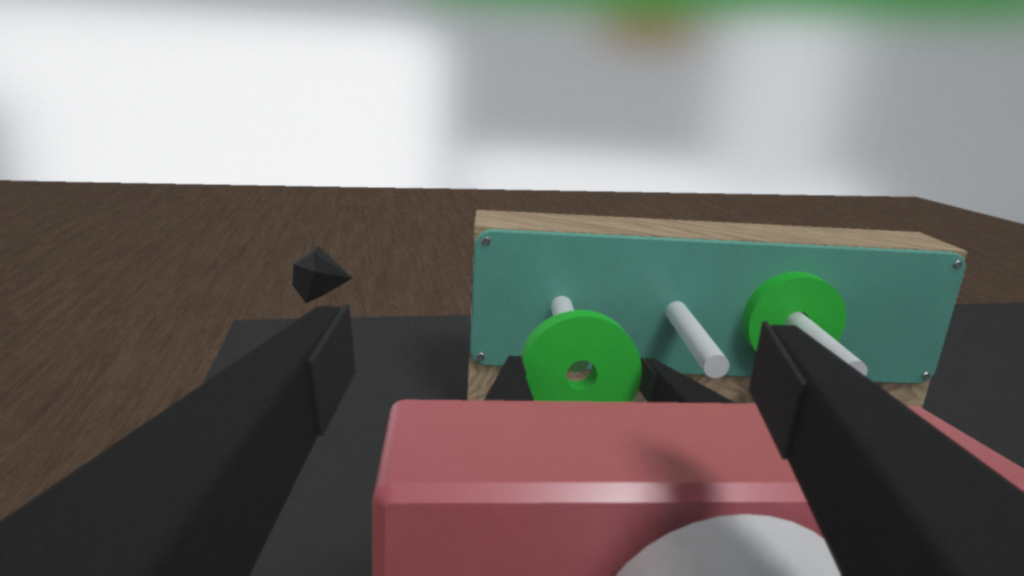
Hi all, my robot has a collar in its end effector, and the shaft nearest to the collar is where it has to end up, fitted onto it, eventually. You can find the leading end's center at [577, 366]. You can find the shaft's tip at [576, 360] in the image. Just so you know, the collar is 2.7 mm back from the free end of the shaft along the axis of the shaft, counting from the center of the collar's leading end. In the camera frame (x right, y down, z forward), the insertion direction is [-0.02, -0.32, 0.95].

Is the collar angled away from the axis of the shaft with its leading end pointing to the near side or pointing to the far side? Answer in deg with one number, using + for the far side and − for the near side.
4

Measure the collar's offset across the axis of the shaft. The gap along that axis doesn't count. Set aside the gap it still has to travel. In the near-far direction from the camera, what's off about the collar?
It's too far from the camera.

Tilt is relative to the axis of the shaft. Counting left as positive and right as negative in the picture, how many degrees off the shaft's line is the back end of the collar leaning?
-5°

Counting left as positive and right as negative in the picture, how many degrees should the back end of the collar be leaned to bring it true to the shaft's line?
5°

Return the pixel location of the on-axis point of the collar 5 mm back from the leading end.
[579, 371]

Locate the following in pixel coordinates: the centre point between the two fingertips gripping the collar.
[580, 371]

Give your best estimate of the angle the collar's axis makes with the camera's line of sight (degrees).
23 degrees

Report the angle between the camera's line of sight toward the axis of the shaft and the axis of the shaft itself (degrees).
26 degrees

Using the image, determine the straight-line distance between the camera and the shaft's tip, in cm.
26.6 cm

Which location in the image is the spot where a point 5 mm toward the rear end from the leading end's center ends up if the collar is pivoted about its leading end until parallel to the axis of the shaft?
[578, 372]

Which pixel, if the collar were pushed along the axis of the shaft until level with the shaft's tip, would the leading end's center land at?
[576, 363]
